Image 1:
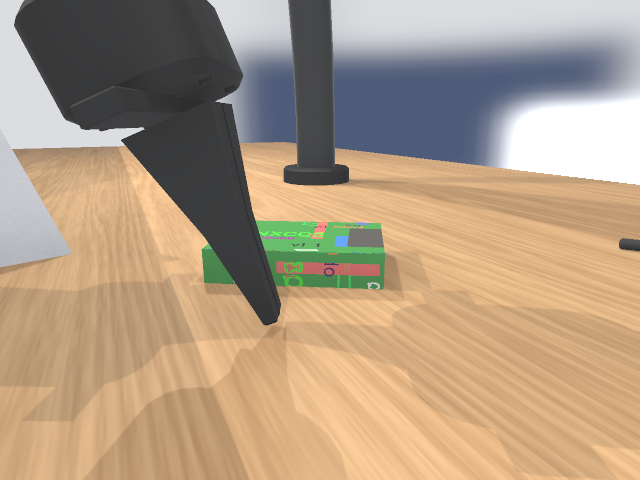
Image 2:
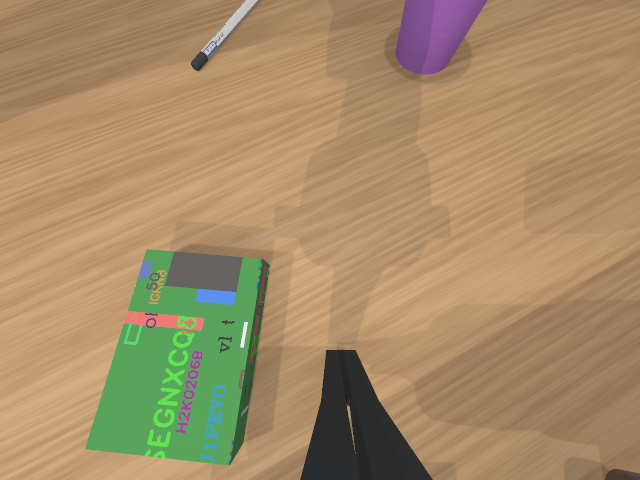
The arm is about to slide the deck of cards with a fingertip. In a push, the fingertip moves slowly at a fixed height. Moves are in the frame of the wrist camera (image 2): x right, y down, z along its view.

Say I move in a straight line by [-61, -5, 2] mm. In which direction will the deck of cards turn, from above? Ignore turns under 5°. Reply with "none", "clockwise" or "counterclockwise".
none

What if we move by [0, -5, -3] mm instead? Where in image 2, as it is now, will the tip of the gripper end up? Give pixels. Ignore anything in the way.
[341, 347]

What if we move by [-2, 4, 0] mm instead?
[337, 360]
